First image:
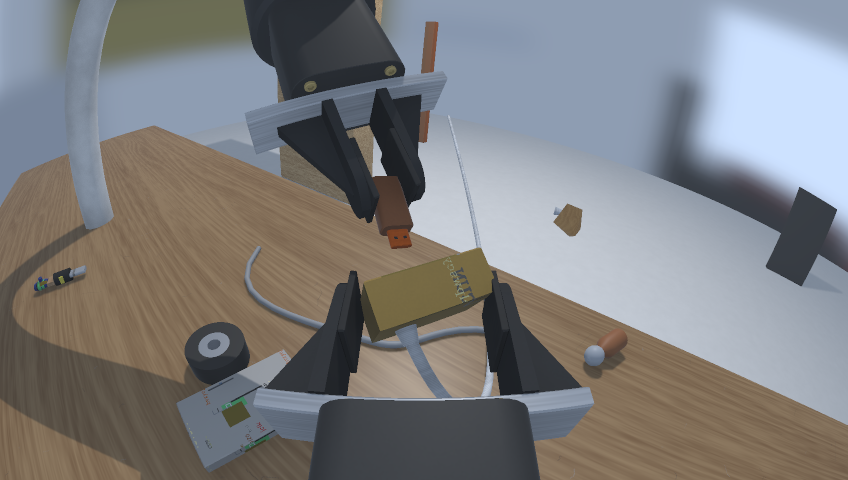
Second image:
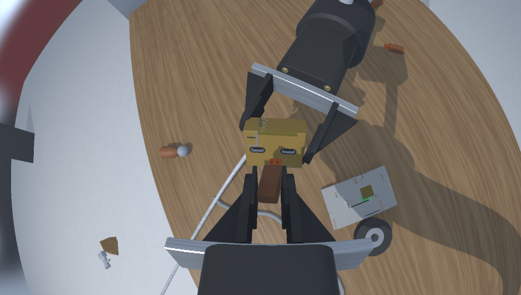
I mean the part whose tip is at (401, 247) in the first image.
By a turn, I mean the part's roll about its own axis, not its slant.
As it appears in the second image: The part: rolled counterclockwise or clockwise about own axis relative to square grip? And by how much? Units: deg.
counterclockwise, 12°
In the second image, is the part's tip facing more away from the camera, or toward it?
away
